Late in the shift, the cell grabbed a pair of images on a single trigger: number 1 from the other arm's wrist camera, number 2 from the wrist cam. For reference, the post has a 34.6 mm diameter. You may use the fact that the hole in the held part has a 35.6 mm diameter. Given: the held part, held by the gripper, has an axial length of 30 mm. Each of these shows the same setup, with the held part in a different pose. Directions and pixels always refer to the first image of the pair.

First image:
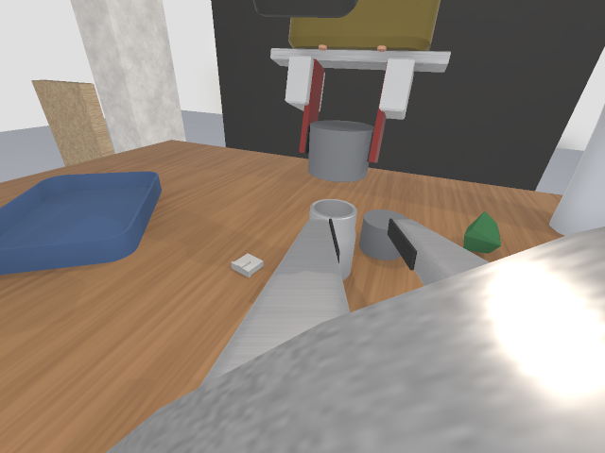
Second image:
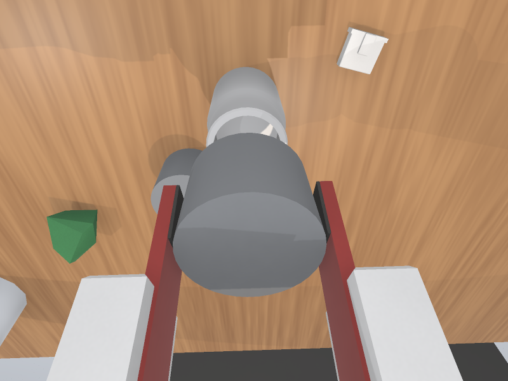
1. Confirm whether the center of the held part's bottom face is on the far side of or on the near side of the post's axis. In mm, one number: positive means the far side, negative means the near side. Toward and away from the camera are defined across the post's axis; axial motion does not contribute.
0.0
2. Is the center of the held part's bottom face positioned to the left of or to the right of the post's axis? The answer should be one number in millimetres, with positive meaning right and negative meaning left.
0.0
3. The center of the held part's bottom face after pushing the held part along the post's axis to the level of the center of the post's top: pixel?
(333, 207)

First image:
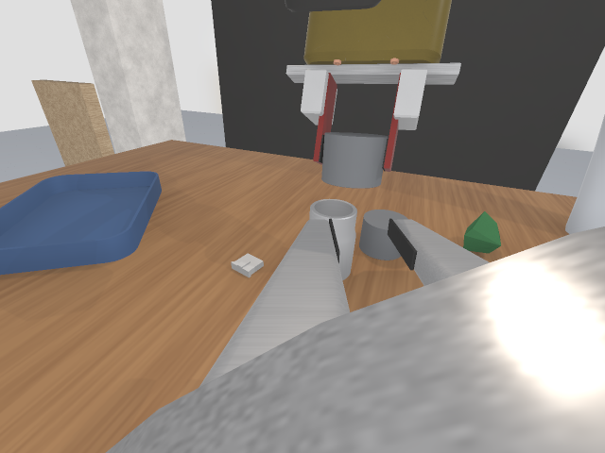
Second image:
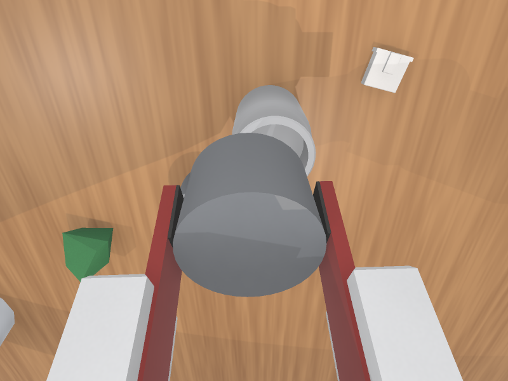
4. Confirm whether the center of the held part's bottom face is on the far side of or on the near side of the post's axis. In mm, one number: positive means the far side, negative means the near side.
-1.4
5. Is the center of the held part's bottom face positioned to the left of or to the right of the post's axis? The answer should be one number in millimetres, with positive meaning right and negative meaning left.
9.9
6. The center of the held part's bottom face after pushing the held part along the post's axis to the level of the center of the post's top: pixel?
(347, 210)
